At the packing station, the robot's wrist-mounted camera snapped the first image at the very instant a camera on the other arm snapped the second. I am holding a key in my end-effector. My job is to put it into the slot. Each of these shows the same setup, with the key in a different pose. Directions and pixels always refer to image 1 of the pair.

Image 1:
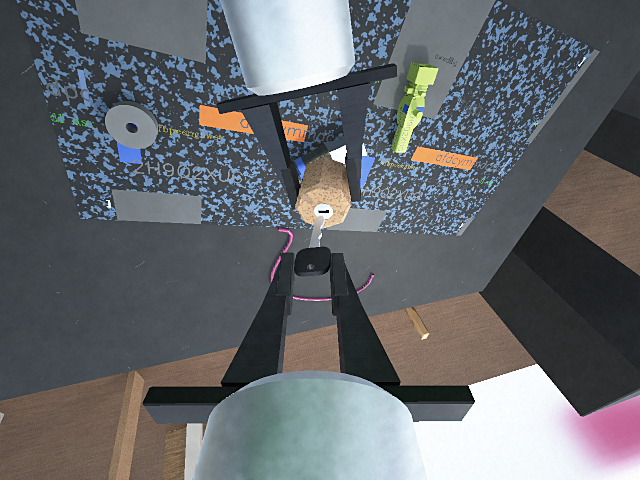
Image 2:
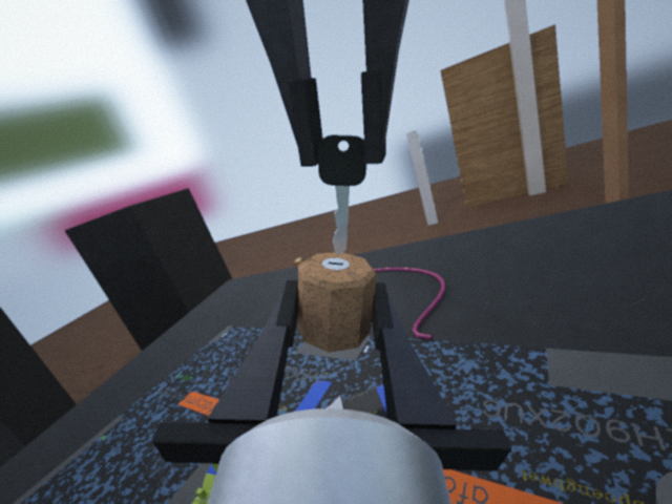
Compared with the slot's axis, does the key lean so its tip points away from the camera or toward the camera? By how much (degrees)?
5° away
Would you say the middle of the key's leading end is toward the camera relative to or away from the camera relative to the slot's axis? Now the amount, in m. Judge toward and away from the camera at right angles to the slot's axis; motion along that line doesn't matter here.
0.0002 m away
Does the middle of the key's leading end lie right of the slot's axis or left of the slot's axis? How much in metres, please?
0.0012 m left
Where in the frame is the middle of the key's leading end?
(321, 216)
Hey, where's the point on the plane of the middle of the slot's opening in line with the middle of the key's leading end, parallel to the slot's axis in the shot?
(321, 211)

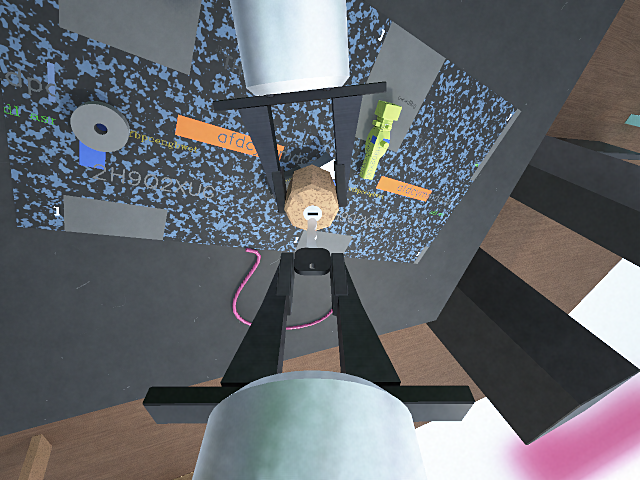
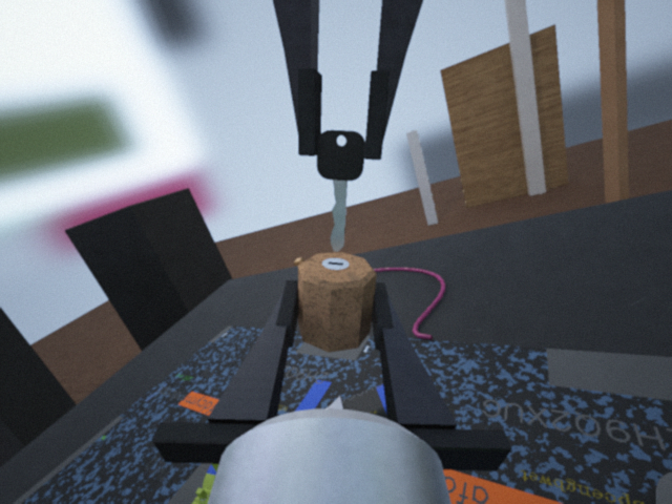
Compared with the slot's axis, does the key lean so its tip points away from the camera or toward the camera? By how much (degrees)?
0°
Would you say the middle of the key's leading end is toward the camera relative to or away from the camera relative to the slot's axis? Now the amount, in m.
0.0000 m
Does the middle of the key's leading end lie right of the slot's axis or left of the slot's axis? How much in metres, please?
0.0000 m
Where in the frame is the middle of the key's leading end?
(312, 219)
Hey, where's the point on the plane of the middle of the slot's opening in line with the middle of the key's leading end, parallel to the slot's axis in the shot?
(312, 213)

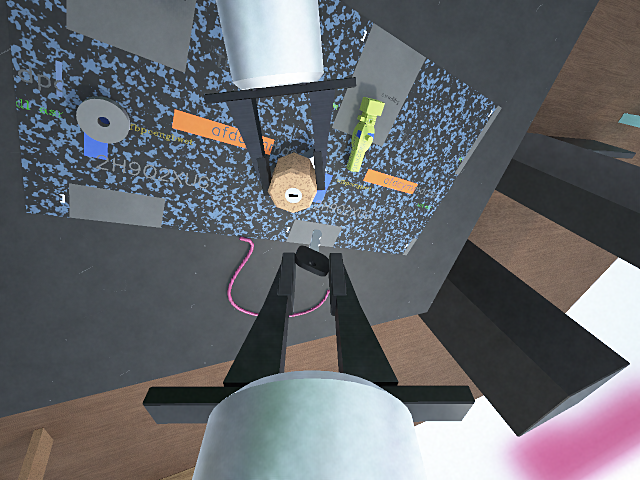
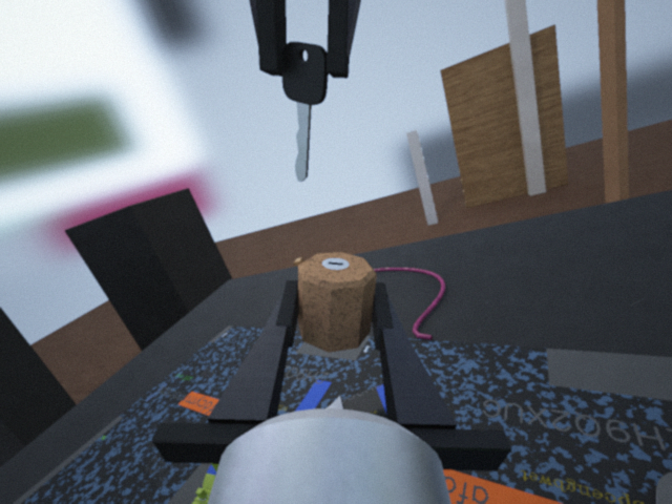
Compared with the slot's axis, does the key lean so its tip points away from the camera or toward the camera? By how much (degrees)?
12° away
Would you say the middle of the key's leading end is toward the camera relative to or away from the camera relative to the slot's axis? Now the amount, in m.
0.0066 m away
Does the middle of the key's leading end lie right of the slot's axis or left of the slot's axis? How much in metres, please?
0.0192 m right
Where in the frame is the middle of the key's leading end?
(318, 231)
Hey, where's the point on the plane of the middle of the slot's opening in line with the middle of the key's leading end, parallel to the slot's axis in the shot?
(317, 204)

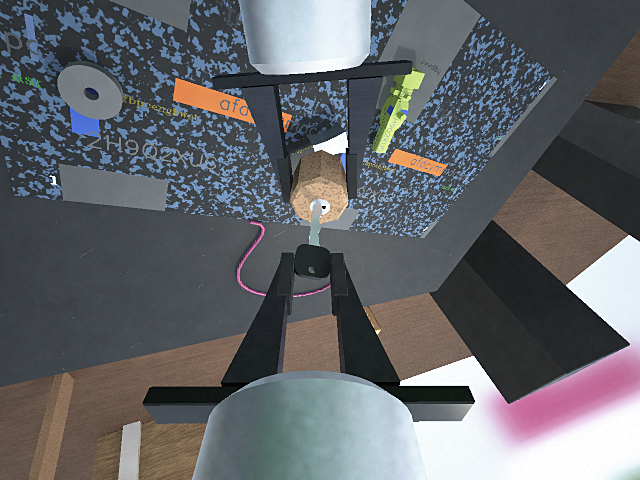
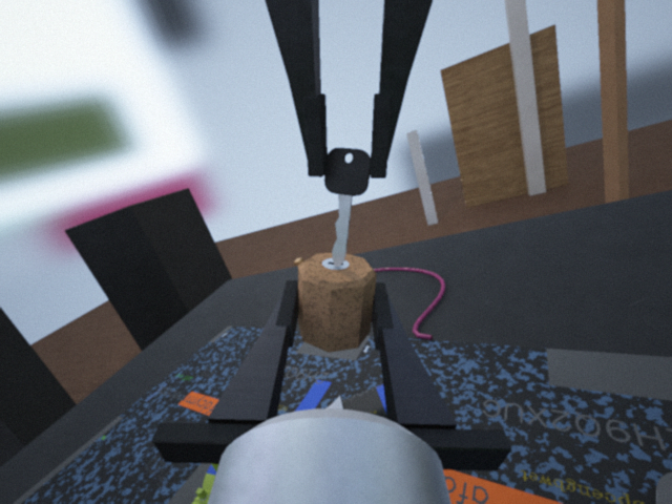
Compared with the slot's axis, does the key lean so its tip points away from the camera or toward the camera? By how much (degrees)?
10° toward
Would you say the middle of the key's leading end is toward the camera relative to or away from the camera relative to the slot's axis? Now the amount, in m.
0.0029 m toward
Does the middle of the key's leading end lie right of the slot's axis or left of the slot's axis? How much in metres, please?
0.0010 m left
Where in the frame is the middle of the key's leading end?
(318, 203)
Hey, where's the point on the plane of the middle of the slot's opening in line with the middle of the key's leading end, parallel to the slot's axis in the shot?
(318, 203)

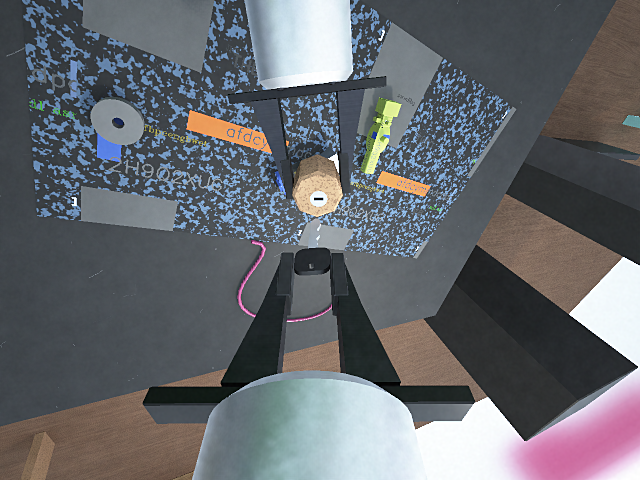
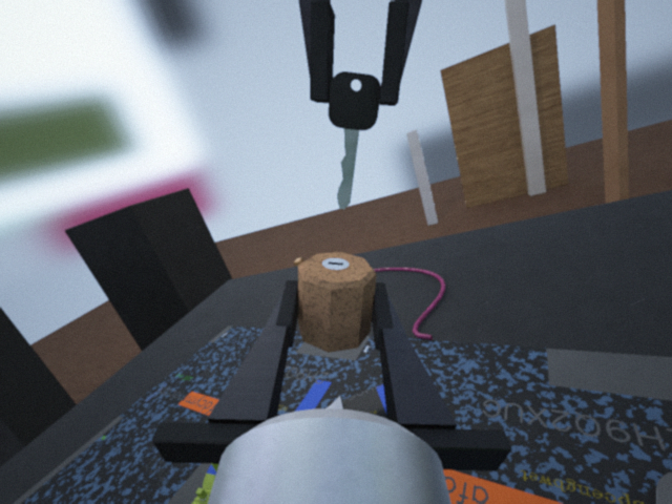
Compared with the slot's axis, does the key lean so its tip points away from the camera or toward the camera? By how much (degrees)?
0°
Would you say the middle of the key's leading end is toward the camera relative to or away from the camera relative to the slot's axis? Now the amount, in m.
0.0011 m away
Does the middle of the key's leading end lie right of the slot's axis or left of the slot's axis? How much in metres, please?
0.0015 m left
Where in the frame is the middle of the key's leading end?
(316, 219)
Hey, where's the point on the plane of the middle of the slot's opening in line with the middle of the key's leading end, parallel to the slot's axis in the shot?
(316, 200)

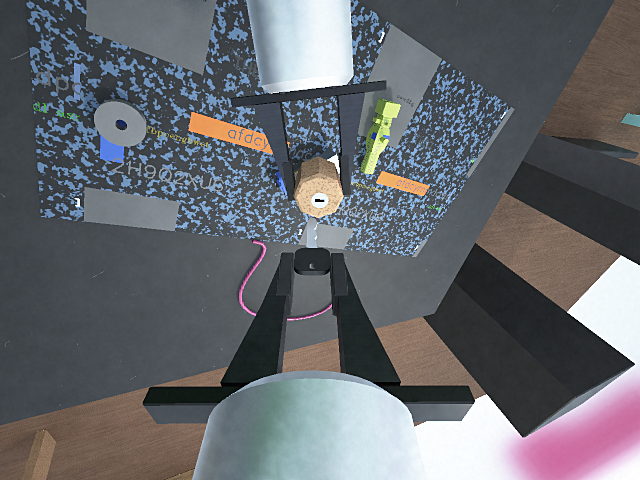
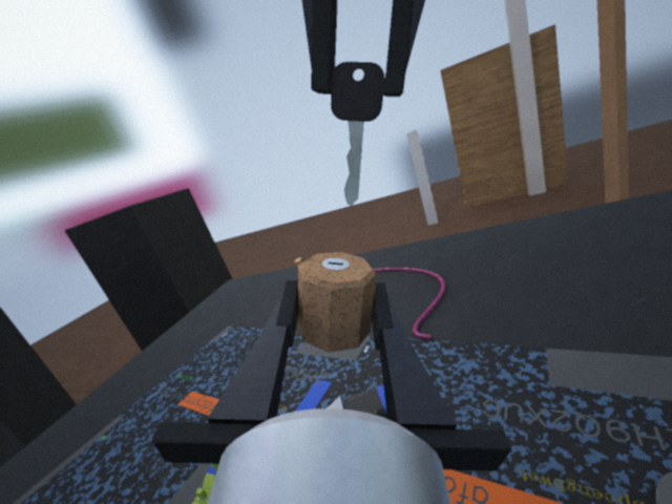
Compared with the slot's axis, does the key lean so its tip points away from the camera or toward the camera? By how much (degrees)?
0°
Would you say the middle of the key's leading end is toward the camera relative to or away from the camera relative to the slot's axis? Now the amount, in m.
0.0025 m toward
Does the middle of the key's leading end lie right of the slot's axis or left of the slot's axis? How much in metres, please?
0.0052 m left
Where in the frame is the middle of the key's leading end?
(312, 219)
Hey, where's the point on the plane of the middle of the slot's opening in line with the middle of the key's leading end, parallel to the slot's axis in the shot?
(312, 197)
